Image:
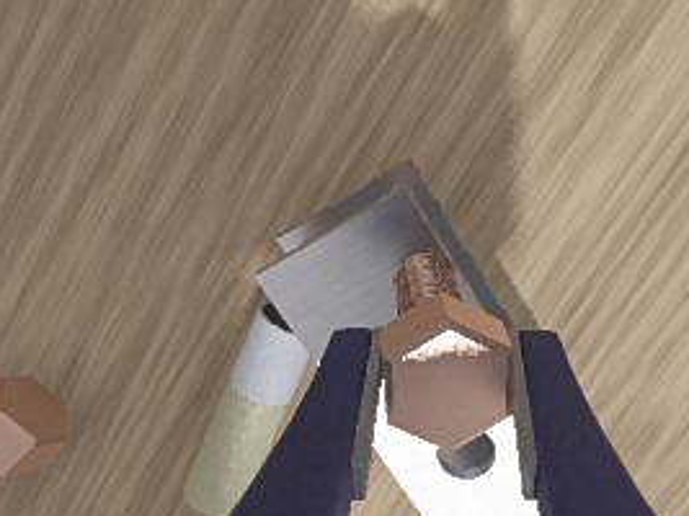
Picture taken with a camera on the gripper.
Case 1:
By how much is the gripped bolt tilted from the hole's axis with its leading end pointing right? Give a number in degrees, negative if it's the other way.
-6

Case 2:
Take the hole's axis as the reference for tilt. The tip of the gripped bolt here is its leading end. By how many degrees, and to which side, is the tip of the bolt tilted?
6° to the left

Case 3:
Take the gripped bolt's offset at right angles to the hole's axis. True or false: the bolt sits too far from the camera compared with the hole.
False

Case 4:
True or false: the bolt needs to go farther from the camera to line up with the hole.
True
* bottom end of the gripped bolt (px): (424, 281)
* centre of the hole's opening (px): (466, 453)
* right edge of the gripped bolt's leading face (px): (454, 281)
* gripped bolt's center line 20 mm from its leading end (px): (433, 321)
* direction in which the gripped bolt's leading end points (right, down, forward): [-0.13, -0.34, 0.93]
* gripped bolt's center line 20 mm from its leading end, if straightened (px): (421, 321)
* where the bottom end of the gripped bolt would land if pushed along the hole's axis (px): (424, 278)
